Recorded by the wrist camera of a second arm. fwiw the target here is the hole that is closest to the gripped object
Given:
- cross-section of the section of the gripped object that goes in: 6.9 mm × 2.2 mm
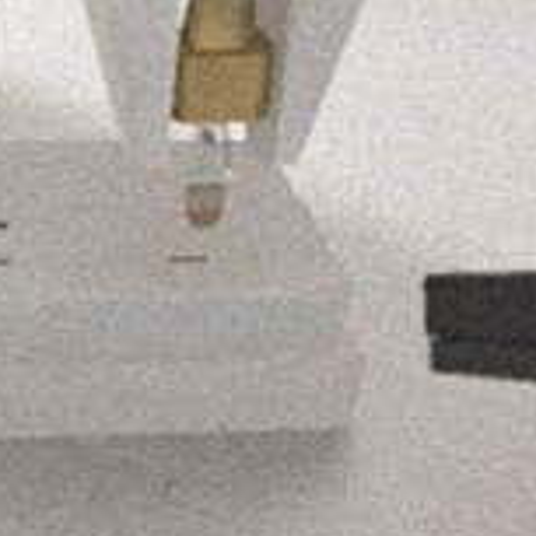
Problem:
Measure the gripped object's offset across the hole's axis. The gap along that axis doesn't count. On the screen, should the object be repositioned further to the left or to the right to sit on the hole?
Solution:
It should be repositioned further to the left.

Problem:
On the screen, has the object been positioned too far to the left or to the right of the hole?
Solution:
It has been positioned too far to the right.

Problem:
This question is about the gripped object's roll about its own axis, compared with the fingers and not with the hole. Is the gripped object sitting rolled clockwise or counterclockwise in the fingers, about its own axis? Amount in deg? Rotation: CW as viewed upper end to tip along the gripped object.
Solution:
Hard to tell from this view: probably between 23.0° clockwise and 20.0° counterclockwise. A closer look or another angle would help.

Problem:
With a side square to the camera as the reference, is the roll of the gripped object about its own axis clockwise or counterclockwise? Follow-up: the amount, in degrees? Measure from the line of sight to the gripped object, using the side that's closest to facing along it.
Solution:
Unclear from this view: somewhere between 18.0° clockwise and 25.0° counterclockwise. A closer look or another angle would help.

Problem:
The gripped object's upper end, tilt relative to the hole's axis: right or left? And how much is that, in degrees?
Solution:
3.1° left

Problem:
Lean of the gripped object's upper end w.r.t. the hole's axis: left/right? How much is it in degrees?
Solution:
3.1° left

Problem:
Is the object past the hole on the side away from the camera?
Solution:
No

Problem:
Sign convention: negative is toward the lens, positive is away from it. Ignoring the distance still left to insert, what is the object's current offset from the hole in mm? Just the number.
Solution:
-4.5

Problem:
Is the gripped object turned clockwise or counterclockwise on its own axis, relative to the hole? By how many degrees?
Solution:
Unclear from this view: somewhere between 35.0° clockwise and 7.0° counterclockwise. I'd look again from closer, or from another side.

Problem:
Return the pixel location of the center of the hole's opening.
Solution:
(188, 258)

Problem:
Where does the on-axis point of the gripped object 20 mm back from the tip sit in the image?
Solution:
(210, 127)

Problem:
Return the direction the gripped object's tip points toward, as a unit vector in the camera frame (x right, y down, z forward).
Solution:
[-0.01, 0.89, 0.46]

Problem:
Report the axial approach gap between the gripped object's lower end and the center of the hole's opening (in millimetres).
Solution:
9.6

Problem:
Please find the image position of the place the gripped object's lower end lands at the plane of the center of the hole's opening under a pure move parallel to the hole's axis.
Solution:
(196, 272)

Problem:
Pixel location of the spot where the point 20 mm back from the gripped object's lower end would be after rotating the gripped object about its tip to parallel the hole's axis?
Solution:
(217, 127)
